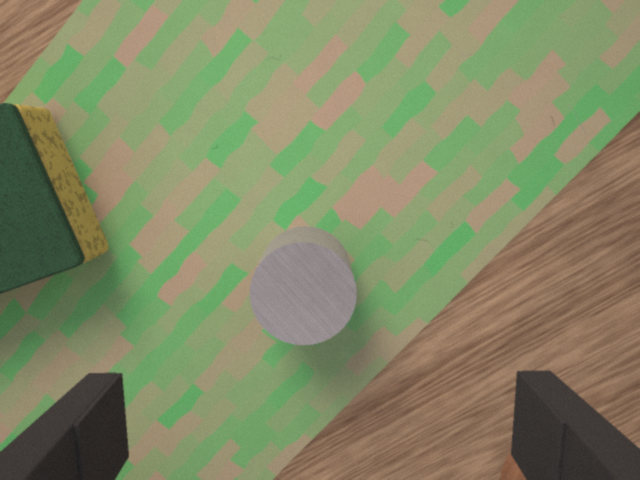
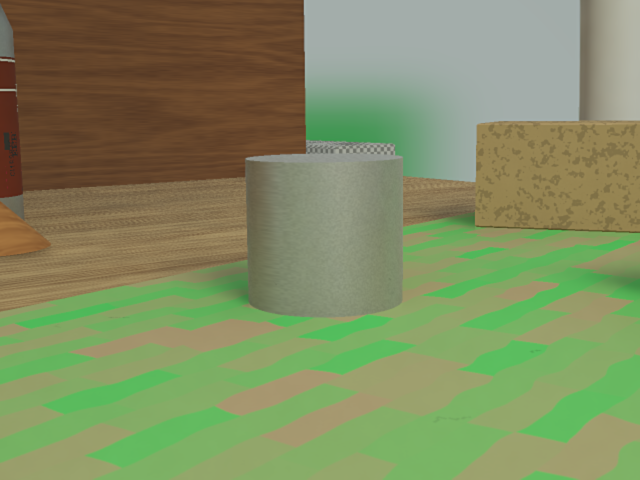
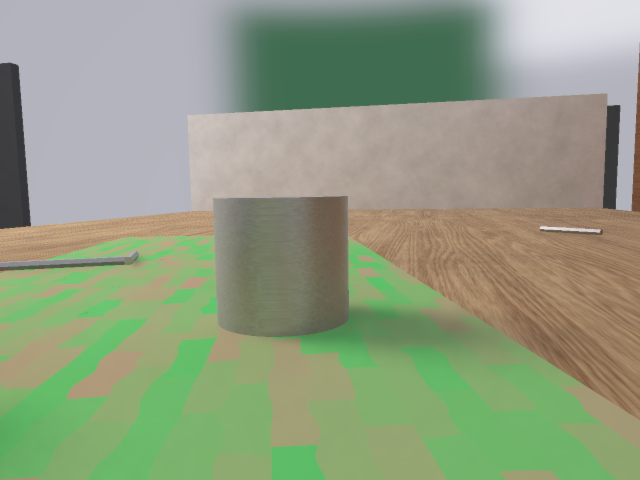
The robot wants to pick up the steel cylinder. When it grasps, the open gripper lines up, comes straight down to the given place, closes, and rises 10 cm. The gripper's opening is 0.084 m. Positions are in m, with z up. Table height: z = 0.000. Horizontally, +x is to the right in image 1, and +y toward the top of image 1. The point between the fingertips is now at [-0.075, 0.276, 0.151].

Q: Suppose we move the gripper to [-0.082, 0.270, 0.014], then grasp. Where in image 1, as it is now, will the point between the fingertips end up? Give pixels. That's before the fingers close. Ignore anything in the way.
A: [304, 277]

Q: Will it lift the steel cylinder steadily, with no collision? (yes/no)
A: yes
